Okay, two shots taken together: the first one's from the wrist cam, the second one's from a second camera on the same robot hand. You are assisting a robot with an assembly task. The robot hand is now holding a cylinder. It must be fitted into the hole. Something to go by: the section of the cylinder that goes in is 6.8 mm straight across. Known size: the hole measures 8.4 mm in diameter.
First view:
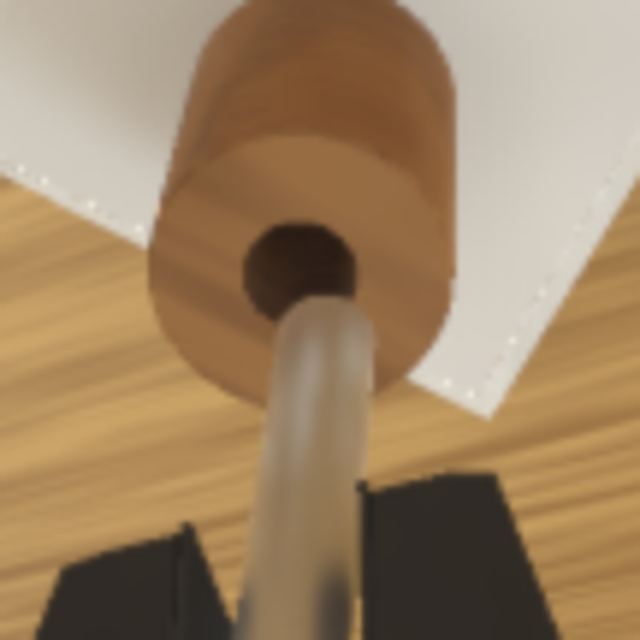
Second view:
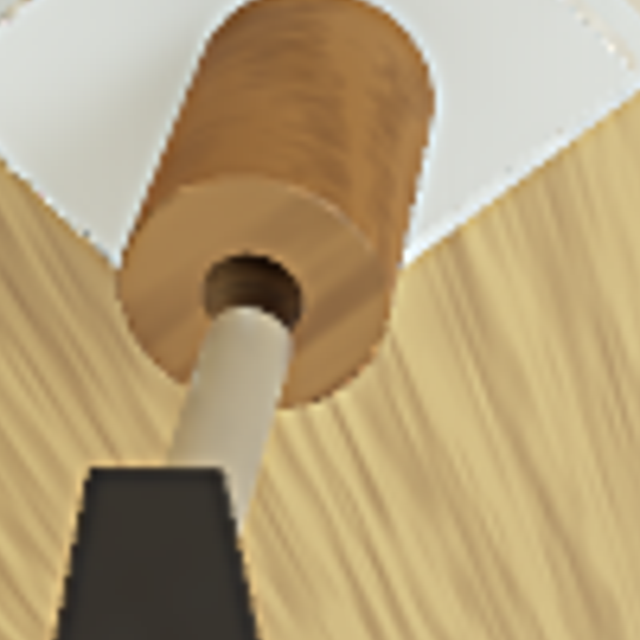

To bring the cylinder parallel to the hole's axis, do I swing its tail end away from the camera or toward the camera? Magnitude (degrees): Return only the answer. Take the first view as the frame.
0 degrees
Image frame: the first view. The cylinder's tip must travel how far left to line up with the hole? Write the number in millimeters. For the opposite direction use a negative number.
2.3
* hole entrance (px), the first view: [300, 275]
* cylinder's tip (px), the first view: [326, 340]
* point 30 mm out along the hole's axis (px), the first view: [274, 463]
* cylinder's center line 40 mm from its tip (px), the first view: [294, 631]
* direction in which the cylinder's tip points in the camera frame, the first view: [0.05, -0.35, 0.93]
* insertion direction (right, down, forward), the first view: [0.05, -0.35, 0.93]
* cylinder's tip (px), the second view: [248, 345]
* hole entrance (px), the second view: [252, 299]
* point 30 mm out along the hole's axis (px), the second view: [182, 521]
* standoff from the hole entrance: 9.8 mm
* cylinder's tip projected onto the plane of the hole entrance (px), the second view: [268, 279]
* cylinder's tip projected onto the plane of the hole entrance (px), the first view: [332, 284]
